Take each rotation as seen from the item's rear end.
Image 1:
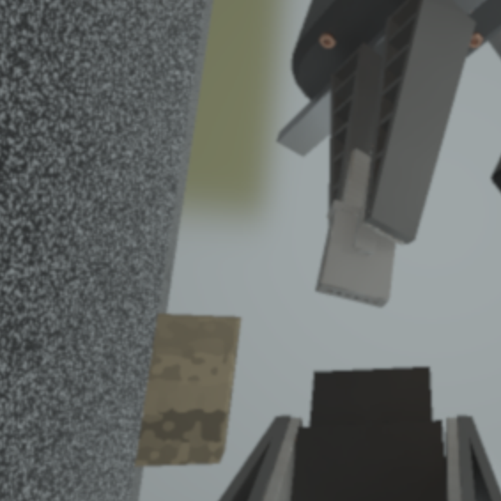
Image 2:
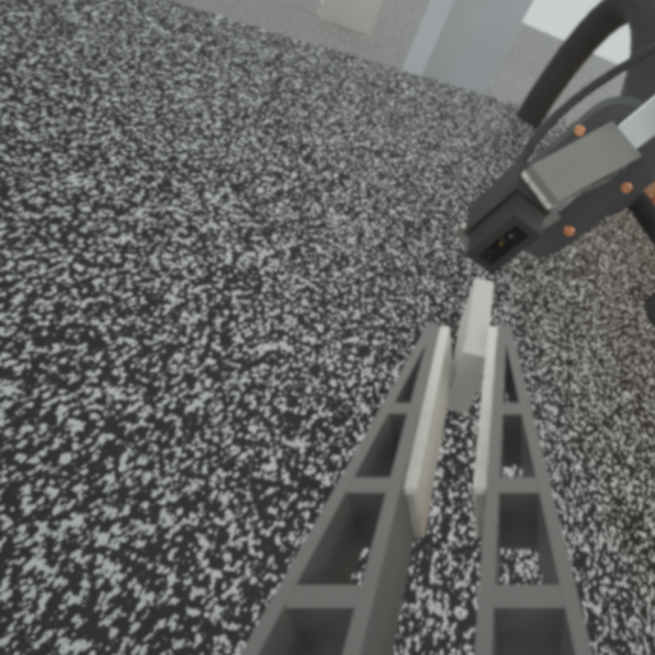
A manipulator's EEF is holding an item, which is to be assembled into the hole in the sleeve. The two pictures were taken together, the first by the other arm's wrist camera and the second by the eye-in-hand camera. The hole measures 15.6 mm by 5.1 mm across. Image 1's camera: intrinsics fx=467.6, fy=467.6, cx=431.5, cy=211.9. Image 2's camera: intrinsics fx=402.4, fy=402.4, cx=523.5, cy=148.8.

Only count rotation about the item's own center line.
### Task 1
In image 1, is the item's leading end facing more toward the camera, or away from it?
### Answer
Toward
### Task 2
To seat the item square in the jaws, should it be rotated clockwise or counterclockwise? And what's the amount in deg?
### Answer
Counterclockwise, 17 deg
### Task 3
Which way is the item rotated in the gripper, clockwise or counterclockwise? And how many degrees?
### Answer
Clockwise, 17 deg
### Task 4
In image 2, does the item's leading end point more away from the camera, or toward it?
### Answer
Away
